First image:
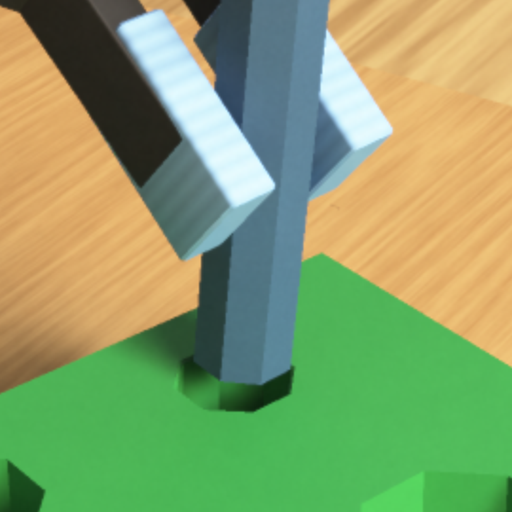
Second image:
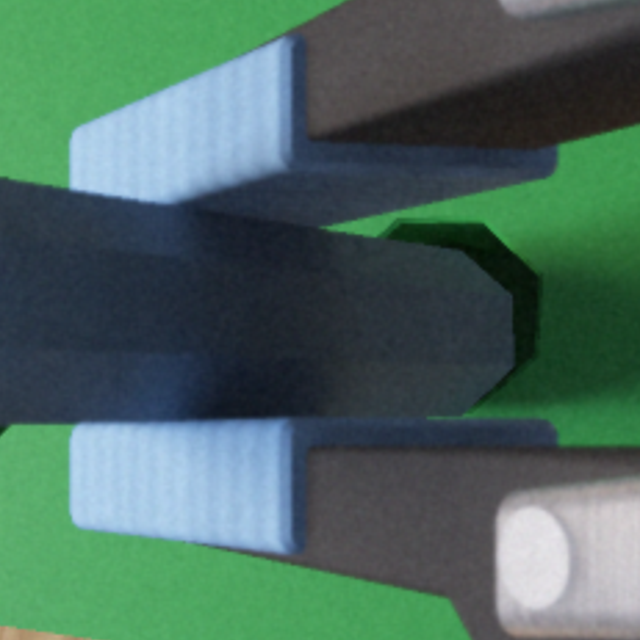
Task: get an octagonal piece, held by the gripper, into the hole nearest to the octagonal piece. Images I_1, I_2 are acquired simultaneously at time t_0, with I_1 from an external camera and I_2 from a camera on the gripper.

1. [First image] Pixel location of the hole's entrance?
(234, 377)
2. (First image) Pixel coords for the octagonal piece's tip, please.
(242, 352)
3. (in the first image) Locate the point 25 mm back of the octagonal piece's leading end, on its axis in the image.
(255, 216)
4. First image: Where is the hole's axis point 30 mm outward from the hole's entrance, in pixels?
(231, 205)
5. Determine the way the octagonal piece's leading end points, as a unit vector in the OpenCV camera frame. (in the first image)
[-0.07, 0.84, 0.55]
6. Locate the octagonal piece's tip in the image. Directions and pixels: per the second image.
(426, 335)
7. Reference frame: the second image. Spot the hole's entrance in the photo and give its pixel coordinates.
(433, 314)
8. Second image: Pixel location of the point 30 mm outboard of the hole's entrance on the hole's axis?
(322, 294)
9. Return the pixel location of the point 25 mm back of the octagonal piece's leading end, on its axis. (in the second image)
(298, 326)
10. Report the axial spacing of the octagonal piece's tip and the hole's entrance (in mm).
3
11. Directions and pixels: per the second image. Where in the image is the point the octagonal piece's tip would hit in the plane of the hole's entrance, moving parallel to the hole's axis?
(437, 336)
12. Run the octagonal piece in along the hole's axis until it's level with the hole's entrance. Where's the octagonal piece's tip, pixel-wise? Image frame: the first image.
(243, 371)
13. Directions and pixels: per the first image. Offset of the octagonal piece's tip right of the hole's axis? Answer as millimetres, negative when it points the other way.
1
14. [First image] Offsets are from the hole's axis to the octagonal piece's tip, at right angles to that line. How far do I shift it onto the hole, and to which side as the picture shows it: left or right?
1 mm to the left
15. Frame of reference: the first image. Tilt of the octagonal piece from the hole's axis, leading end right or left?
Left
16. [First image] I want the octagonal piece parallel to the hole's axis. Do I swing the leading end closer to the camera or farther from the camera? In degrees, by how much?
4° closer
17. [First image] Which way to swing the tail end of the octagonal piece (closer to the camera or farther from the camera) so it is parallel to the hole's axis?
Farther
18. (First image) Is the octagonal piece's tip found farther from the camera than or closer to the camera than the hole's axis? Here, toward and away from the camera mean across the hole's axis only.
Farther
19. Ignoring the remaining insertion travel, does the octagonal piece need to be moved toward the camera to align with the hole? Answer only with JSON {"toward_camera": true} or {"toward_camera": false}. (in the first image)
{"toward_camera": true}
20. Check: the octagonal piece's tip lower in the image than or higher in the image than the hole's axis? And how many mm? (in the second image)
2 mm lower
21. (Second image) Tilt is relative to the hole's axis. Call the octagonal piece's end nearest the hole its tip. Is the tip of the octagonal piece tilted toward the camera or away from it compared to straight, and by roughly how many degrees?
Toward the camera, 6°
